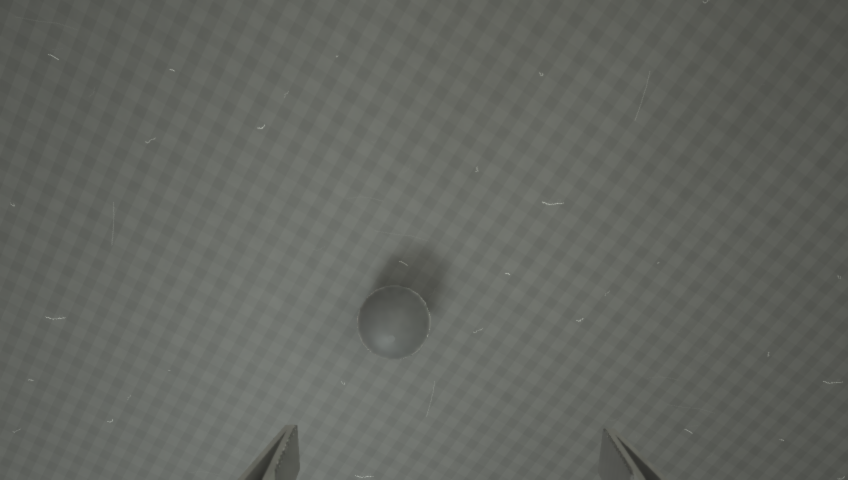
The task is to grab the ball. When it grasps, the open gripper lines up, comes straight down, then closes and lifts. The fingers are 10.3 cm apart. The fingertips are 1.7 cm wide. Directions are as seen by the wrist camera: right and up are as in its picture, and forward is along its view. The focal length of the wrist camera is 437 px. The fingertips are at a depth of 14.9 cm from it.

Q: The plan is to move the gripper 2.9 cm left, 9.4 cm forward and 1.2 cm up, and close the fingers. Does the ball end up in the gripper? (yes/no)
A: yes

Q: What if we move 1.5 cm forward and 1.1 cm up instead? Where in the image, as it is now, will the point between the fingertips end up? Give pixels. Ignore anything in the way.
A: (447, 399)

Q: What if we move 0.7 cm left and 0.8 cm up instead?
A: (429, 424)
